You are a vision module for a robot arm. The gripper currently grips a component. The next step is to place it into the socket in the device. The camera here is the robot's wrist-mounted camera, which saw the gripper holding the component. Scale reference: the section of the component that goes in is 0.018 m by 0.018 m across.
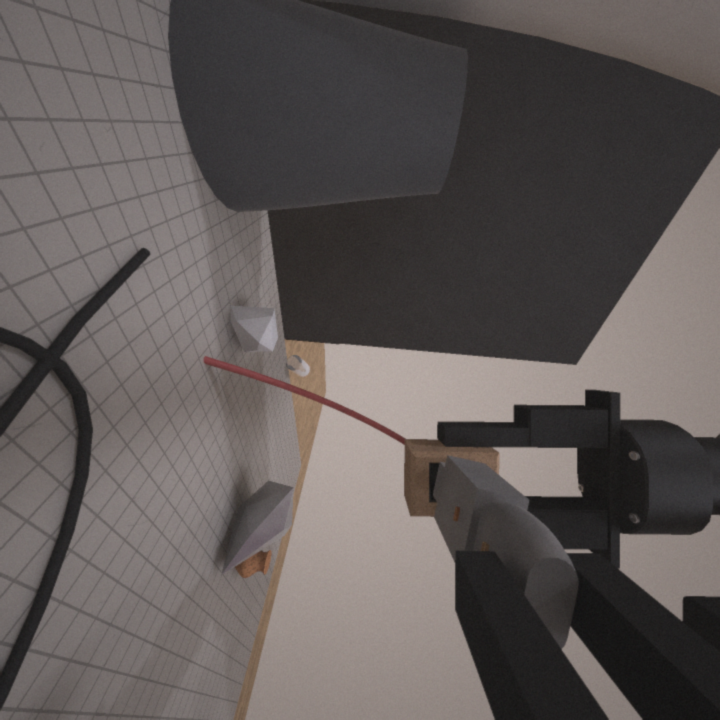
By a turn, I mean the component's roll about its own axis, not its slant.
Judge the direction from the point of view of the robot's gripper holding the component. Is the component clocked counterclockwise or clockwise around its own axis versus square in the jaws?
clockwise
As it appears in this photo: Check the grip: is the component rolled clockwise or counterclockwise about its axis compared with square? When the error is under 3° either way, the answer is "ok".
clockwise
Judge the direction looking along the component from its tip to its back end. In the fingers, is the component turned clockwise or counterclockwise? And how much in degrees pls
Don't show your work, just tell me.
12° counterclockwise
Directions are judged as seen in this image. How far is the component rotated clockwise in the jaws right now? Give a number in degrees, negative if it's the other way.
12
